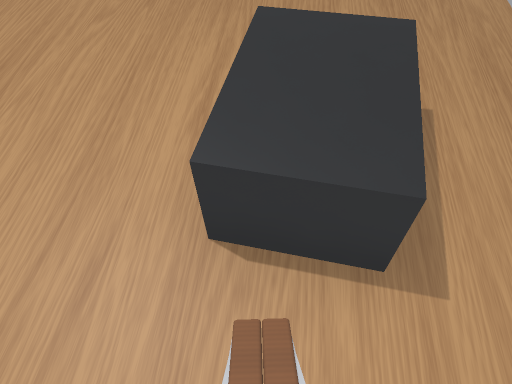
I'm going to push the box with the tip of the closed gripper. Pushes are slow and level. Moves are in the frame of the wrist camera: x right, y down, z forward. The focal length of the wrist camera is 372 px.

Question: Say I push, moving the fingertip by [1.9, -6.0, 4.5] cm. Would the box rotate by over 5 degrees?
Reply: No.
